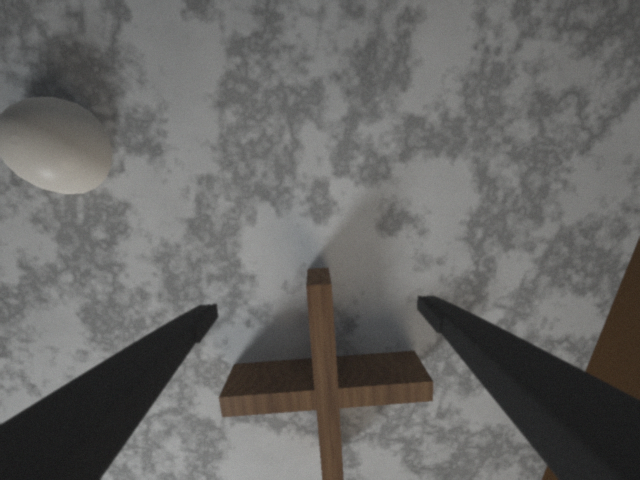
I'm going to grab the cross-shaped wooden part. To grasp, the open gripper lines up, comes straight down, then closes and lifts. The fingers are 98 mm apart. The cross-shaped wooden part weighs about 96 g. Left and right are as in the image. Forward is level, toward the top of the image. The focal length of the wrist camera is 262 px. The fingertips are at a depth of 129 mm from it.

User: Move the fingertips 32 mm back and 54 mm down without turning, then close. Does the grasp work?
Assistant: Yes

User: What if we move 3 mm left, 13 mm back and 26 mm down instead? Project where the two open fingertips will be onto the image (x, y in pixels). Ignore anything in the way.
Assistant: [230, 310] and [393, 303]

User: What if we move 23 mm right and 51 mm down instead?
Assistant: [279, 275] and [421, 269]

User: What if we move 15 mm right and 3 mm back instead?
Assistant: [249, 316] and [446, 308]

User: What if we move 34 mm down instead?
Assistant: [237, 284] and [395, 278]

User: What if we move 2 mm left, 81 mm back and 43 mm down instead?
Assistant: [245, 386] and [381, 380]

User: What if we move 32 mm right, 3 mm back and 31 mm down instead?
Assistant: [289, 290] and [448, 284]

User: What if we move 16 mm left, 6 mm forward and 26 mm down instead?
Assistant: [205, 280] and [373, 273]
